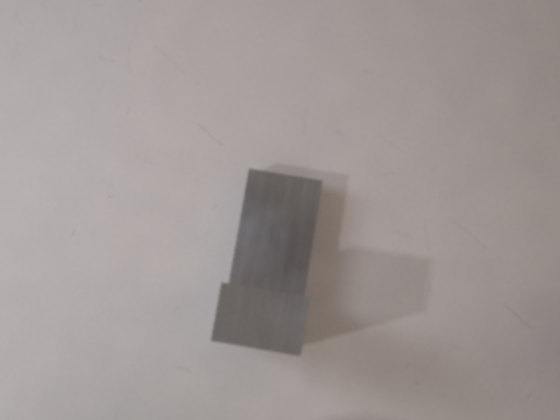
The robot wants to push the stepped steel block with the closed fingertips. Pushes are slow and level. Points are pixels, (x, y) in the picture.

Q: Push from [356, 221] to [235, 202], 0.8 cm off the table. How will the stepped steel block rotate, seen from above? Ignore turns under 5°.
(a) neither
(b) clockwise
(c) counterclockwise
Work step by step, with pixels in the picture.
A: In the picture, it goes mostly left.
The center of mass is at [267, 285].
The push's line passes above the center of mass.
Pushing left, above the center of mass, turns it counterclockwise.
Answer: c
